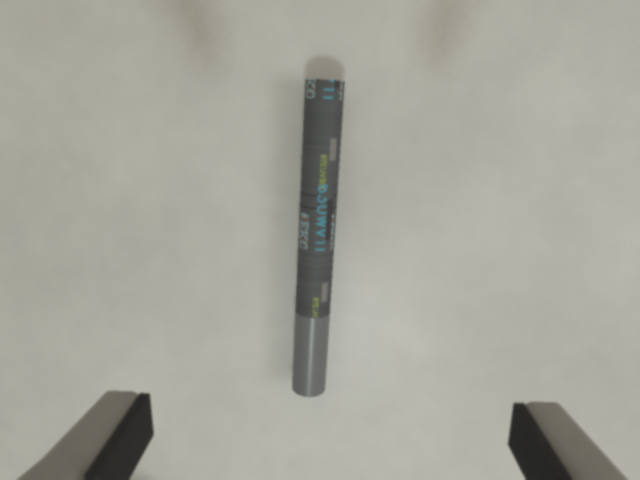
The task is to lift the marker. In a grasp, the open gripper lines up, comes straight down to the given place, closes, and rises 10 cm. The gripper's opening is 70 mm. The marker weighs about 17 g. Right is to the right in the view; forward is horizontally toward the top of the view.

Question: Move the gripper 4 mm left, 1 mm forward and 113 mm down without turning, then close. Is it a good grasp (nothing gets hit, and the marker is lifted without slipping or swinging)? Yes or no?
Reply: No

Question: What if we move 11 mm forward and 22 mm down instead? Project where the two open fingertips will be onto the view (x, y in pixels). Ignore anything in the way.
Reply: (182, 316) and (481, 323)
